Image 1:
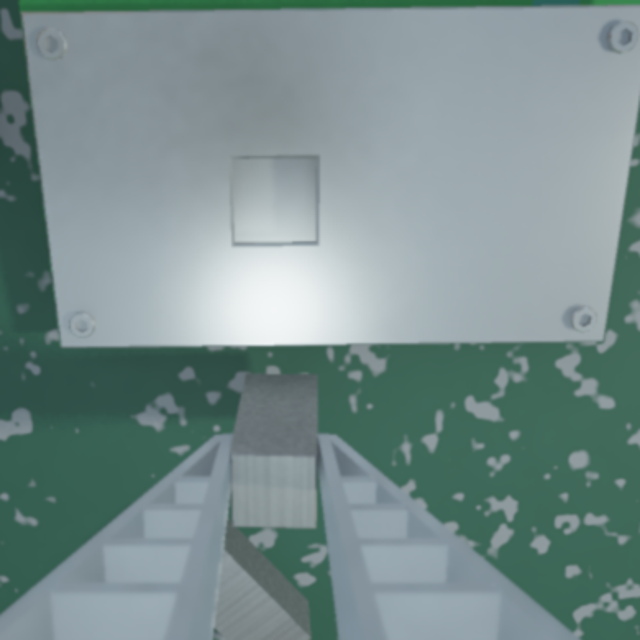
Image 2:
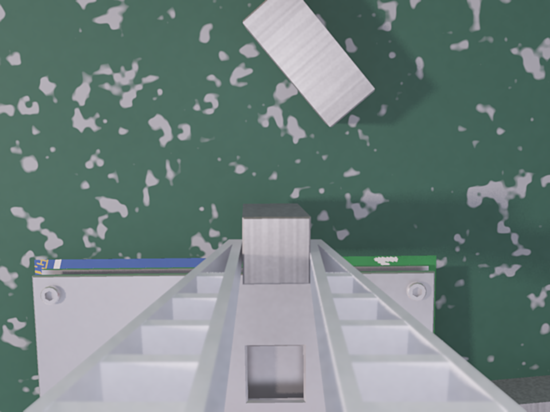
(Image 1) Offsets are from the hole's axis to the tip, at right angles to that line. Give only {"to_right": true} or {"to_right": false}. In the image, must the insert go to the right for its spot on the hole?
{"to_right": false}
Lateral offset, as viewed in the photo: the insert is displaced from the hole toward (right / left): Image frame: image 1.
Right
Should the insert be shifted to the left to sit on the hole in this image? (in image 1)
Yes
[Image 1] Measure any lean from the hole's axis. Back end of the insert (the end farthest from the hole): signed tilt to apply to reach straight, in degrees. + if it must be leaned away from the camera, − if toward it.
-2.1°
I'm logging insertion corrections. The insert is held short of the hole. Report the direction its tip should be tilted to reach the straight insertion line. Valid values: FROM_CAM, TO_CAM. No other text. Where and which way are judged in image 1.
FROM_CAM
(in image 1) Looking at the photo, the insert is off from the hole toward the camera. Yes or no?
No
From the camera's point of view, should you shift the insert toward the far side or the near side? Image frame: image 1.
The near side
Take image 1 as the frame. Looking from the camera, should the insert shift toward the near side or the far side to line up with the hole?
Near side
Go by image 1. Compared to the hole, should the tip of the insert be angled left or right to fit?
Left.
